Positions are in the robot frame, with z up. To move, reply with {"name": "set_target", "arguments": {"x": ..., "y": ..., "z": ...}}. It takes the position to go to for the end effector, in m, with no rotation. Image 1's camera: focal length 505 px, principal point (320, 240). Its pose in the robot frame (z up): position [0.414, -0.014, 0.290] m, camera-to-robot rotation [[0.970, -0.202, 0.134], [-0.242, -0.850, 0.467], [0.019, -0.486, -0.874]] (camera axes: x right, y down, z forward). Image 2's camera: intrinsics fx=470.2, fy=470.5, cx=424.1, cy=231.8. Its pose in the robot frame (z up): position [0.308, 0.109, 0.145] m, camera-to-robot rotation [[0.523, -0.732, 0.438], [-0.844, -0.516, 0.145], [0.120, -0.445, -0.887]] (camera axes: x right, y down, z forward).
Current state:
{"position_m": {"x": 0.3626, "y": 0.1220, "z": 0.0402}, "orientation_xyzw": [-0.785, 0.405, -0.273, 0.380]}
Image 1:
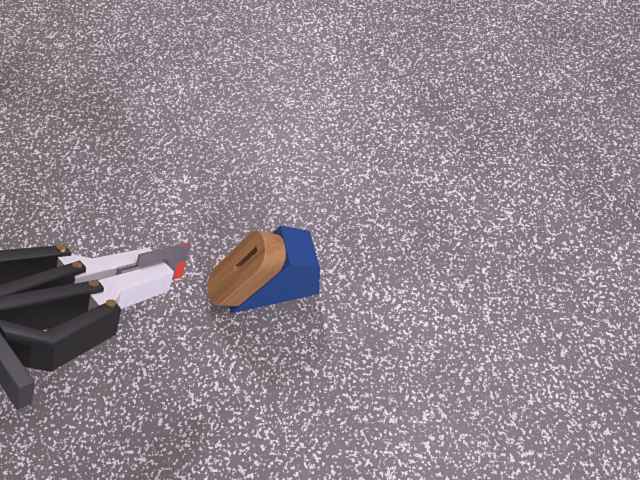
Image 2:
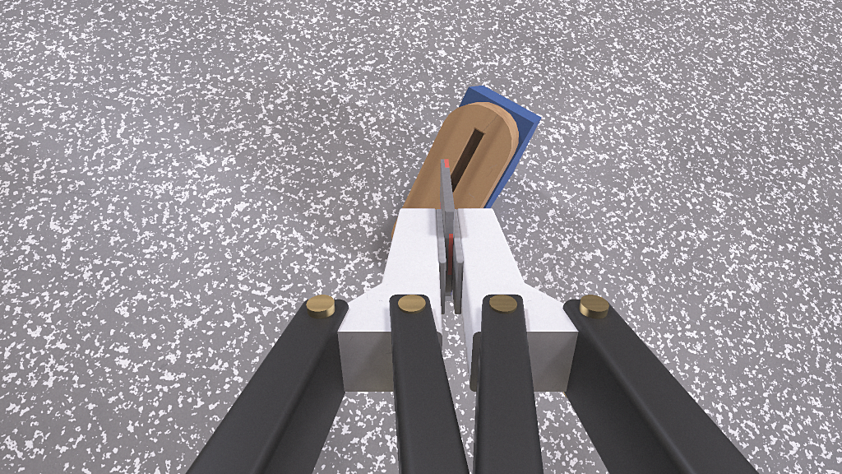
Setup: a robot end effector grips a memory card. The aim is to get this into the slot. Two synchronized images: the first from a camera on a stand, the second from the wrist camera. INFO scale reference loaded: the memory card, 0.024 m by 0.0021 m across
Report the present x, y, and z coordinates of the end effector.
{"x": 0.3626, "y": 0.1220, "z": 0.0402}
